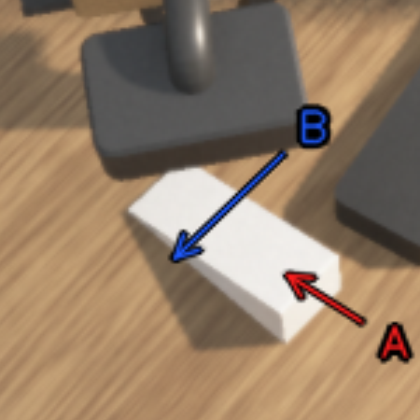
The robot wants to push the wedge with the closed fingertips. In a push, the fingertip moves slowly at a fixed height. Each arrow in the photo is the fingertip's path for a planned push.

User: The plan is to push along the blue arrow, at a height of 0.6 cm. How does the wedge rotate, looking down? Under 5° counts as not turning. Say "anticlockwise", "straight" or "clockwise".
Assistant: anticlockwise
